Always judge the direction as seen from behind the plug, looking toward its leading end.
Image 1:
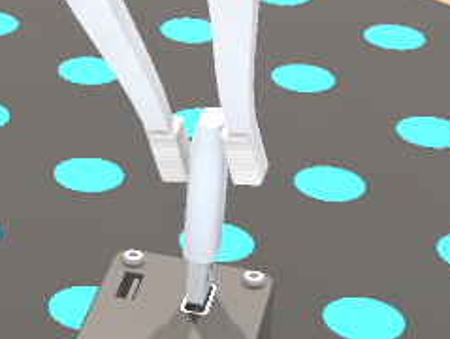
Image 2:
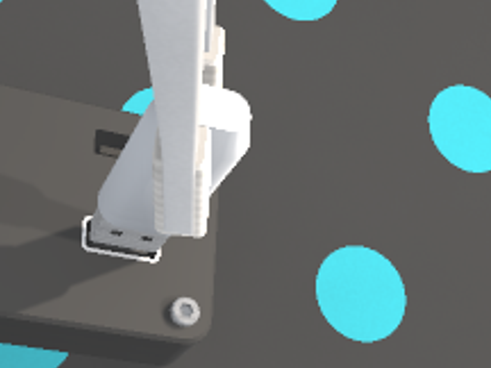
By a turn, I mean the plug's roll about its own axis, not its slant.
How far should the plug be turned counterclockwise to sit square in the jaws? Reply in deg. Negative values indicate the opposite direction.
-7

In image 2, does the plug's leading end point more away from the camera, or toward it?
Away

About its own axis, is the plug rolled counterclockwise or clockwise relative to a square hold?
Counterclockwise
